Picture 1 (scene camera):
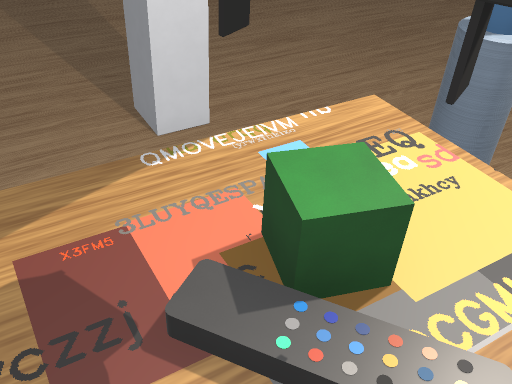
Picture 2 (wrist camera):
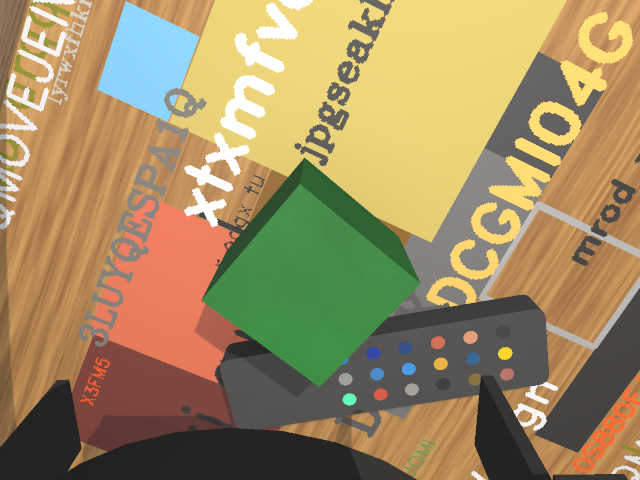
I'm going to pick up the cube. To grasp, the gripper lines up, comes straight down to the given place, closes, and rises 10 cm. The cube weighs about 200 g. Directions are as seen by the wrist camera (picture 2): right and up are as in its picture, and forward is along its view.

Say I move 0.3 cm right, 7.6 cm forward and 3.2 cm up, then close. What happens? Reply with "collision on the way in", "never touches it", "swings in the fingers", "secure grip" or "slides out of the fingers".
secure grip

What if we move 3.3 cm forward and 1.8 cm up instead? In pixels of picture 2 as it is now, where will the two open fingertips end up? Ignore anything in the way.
[121, 327] and [447, 323]

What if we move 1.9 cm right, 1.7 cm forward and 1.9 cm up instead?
[164, 331] and [521, 327]

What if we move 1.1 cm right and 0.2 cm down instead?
[117, 421] and [516, 417]

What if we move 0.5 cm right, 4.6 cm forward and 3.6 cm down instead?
[150, 469] and [452, 466]
